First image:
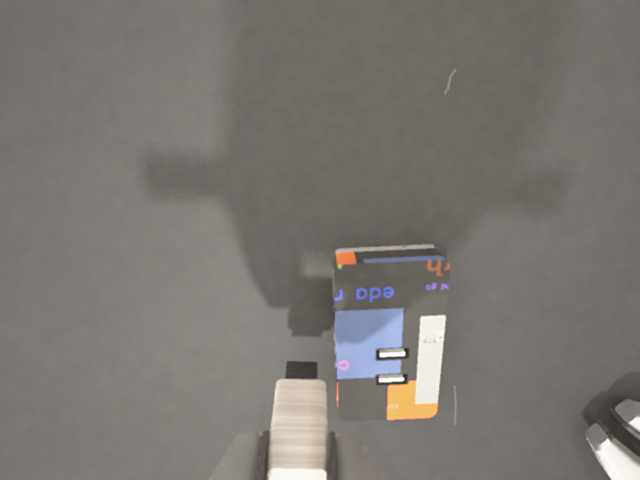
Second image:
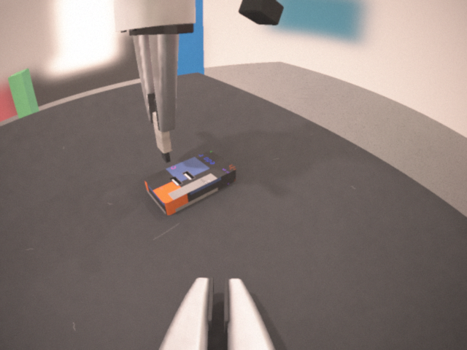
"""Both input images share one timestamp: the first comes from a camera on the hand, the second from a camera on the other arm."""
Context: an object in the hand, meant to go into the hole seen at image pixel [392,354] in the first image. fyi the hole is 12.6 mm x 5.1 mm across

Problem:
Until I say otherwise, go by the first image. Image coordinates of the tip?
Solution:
(302, 365)
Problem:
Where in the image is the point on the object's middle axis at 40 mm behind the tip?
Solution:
(298, 457)
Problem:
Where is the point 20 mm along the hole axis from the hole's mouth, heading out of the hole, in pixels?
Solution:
(403, 392)
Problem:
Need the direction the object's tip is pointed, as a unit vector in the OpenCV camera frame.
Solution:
[-0.01, -0.39, 0.92]
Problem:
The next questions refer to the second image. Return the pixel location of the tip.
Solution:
(166, 159)
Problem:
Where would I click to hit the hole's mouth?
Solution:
(188, 175)
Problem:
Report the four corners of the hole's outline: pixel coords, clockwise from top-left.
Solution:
(182, 173), (187, 171), (195, 177), (190, 180)
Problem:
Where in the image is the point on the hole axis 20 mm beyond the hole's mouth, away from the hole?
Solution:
(186, 155)
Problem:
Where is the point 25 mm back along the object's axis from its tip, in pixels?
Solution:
(162, 136)
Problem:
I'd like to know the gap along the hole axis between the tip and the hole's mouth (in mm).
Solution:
0 mm
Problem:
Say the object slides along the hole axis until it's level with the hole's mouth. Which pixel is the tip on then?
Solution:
(166, 159)
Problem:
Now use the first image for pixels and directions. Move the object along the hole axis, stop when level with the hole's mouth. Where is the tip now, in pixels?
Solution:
(302, 365)
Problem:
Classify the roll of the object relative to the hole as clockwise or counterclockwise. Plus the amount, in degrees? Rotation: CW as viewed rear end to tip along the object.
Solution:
Clockwise, 5.1°
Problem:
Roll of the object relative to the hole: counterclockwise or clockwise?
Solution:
Clockwise
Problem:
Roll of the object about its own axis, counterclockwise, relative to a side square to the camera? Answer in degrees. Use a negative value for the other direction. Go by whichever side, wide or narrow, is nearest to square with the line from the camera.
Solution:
0.3
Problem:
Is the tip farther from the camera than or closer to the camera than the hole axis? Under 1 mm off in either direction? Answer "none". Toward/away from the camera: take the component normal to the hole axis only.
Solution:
none
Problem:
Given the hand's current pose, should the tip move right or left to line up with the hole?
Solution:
Right
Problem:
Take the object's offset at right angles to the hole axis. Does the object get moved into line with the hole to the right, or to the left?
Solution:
right
